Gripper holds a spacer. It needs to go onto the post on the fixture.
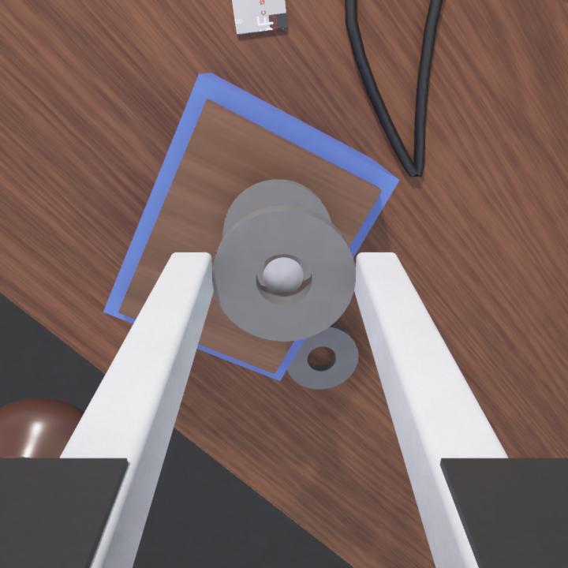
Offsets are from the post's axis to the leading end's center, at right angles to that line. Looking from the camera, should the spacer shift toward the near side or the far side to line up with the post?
Far side

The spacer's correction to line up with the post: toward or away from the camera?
Away

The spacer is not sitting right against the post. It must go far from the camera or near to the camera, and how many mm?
Far from the camera, by 2.5 mm.

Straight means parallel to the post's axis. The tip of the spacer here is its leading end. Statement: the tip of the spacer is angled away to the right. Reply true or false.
true

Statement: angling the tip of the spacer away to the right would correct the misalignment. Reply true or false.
false

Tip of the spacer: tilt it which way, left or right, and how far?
3.2° to the left
